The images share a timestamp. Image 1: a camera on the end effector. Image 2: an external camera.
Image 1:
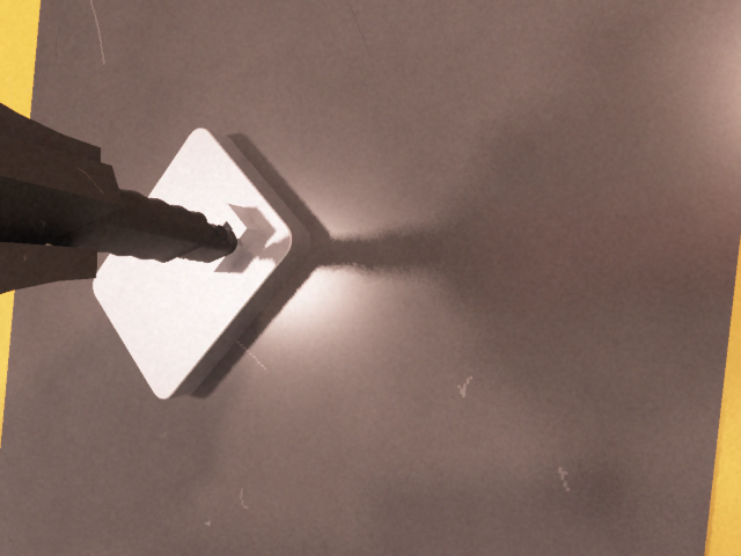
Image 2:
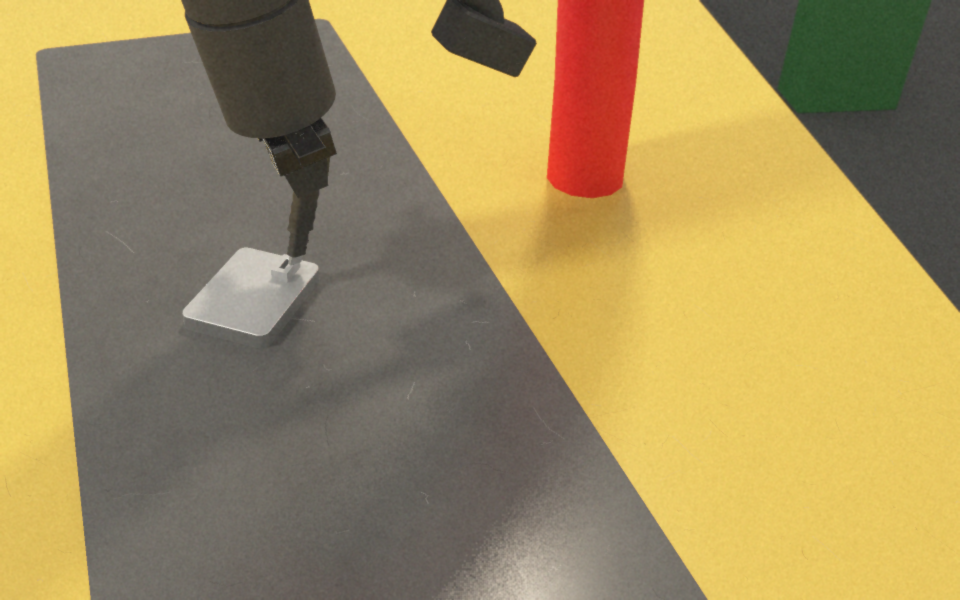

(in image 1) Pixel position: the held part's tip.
(229, 248)
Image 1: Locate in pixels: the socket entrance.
(219, 237)
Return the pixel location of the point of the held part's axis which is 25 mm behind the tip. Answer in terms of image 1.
(173, 235)
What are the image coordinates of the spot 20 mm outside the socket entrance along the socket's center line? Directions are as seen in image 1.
(161, 229)
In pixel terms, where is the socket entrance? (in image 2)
(285, 263)
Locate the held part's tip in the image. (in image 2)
(294, 263)
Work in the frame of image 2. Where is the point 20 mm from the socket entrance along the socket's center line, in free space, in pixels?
(282, 235)
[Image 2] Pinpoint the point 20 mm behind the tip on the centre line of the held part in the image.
(299, 233)
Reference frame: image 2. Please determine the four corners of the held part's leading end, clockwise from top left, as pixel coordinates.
(288, 264), (298, 260), (301, 262), (290, 265)
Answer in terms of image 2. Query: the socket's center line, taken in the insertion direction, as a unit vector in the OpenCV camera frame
[-0.04, 0.79, 0.61]
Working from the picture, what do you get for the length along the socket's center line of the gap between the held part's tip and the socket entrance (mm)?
1
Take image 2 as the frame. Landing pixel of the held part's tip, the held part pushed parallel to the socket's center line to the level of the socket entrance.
(294, 264)
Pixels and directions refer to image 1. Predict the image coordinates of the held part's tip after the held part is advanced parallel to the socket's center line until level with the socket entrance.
(232, 248)
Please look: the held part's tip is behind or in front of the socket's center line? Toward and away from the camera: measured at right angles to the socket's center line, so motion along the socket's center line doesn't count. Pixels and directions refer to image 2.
In front
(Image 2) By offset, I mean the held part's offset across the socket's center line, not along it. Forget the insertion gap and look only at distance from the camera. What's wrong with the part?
Too close to the camera.
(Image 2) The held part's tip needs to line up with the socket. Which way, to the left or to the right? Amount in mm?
5 mm left
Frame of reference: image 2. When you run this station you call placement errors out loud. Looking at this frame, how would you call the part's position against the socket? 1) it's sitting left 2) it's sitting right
2
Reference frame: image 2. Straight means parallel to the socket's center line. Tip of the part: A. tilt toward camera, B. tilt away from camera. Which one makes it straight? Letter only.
B
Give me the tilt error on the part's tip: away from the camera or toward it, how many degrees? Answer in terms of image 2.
Toward the camera, 5°
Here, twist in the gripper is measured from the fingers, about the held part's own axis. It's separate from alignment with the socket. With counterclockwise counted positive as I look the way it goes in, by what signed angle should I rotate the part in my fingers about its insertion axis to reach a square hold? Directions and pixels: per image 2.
-23°
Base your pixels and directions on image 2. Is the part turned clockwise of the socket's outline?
Yes.
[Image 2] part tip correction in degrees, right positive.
12
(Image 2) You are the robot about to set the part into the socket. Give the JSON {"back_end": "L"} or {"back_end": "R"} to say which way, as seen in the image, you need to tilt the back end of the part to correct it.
{"back_end": "L"}
